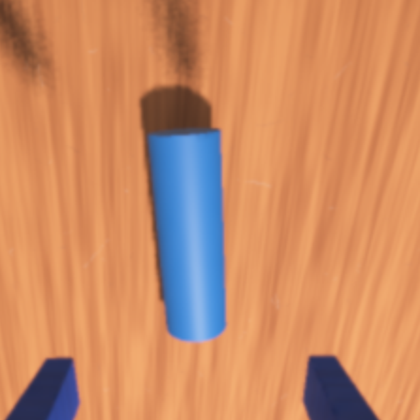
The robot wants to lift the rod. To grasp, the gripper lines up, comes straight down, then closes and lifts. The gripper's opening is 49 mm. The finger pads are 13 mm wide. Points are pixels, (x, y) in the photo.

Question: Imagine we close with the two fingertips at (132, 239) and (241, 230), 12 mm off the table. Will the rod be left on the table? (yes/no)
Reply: no
